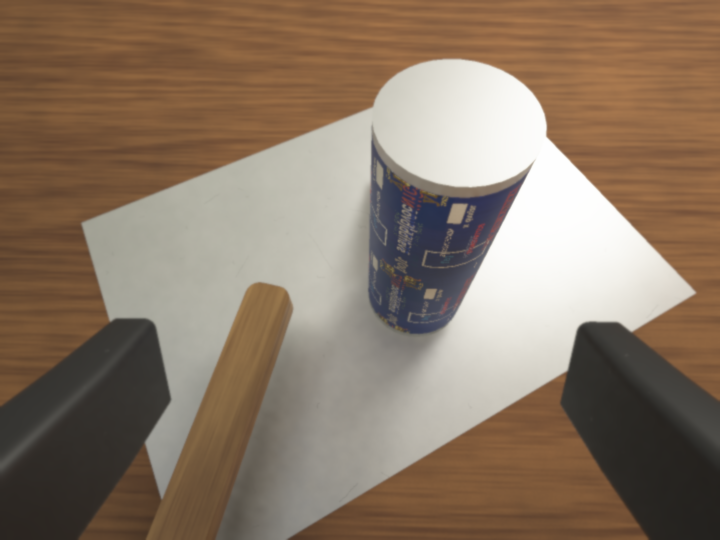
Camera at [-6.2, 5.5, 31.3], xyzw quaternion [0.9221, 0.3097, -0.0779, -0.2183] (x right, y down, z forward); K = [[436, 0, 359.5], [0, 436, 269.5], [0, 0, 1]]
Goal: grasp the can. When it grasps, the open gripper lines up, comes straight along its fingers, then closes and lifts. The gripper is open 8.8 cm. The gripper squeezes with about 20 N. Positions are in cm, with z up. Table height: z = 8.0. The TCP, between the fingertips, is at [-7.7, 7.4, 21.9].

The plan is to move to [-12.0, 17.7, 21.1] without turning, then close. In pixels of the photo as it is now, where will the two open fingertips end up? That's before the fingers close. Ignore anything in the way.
[316, 61] and [572, 61]

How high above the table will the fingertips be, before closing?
13.1 cm

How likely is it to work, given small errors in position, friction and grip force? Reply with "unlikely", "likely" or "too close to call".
too close to call
